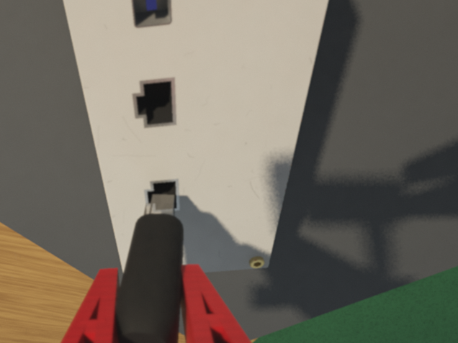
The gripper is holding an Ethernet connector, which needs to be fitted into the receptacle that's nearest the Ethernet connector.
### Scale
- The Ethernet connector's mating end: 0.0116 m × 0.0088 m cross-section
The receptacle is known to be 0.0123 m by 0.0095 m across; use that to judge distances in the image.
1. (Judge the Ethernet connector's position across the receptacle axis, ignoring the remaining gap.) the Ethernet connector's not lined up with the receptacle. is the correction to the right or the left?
to the right
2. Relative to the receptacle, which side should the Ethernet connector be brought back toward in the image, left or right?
Right
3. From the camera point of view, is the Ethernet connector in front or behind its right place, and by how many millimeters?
In front, 1 mm
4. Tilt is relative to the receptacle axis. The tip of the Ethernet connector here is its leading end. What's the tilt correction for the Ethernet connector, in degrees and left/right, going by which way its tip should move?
8° left
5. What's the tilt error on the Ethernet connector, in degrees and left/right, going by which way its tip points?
8° right
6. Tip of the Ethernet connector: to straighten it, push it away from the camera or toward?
Toward
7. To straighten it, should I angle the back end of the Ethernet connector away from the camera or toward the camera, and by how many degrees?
Away from the camera, 11 degrees
